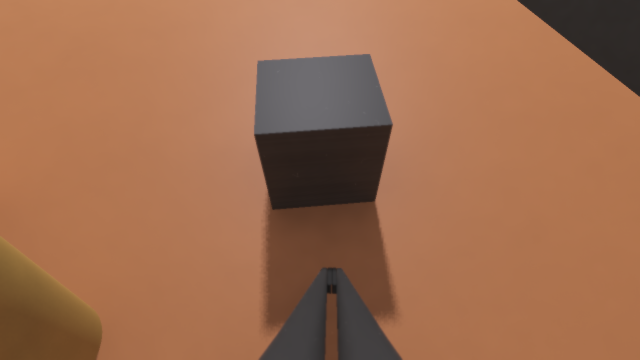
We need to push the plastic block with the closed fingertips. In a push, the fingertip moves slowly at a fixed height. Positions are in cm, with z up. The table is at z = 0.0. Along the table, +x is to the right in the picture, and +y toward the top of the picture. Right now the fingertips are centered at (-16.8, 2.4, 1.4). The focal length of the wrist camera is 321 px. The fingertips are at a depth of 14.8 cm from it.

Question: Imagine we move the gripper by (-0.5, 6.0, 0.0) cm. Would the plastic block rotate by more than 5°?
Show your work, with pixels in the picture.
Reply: The push goes from (331, 271) to (320, 170).
In the picture, it goes mostly up.
The center of mass is at (319, 134). Projected to the push's height, it's at (319, 154).
The push's line passes through the center of mass.
Pushing up, through the center of mass, slides it with almost no turn.
Answer: No.

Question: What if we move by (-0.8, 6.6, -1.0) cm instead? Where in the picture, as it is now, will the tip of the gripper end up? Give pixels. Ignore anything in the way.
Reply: (316, 172)
